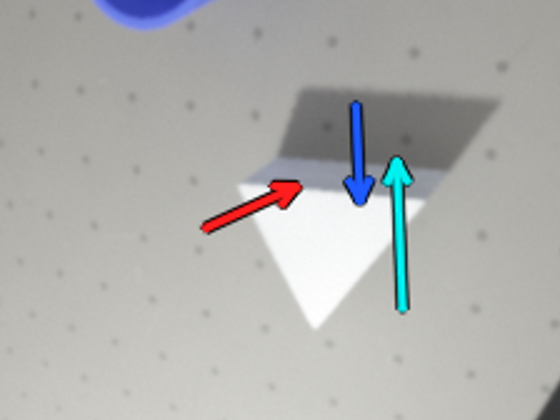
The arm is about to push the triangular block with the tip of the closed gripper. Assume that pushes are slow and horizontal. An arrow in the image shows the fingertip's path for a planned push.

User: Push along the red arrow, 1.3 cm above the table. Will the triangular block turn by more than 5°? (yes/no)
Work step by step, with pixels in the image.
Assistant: The push goes from [206, 227] to [296, 186].
In the image, it goes mostly right.
The center of mass is at [337, 223]. Projected to the push's height, it's at [341, 219].
The push's line passes above the center of mass.
Pushing right, above the center of mass, turns it clockwise.
Answer: yes
